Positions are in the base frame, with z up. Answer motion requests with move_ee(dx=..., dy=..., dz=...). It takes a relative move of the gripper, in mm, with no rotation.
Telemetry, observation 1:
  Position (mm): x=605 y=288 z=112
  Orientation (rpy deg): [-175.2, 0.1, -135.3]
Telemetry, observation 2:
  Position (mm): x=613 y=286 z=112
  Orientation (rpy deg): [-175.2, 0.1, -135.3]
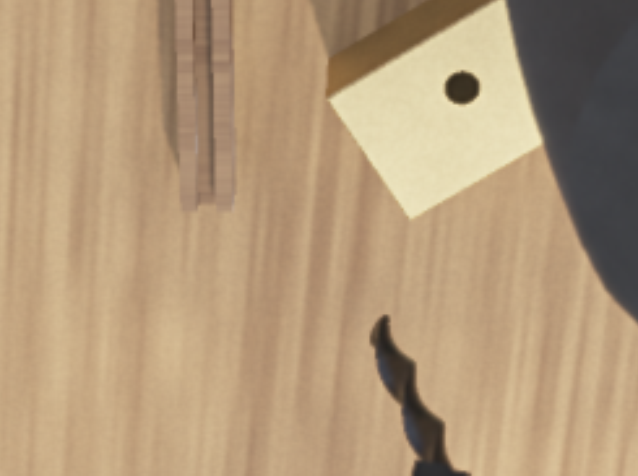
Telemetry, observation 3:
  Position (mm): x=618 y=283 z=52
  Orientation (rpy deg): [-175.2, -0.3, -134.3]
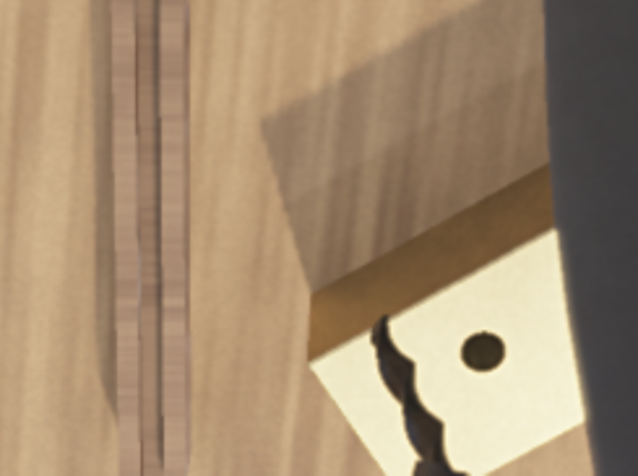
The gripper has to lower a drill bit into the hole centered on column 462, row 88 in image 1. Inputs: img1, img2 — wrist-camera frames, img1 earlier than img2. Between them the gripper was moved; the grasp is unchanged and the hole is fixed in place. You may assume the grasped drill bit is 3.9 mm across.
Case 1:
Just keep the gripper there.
move_ee(dx=0, dy=0, dz=0)
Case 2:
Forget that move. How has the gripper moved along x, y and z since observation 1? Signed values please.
x=13 y=-5 z=-60
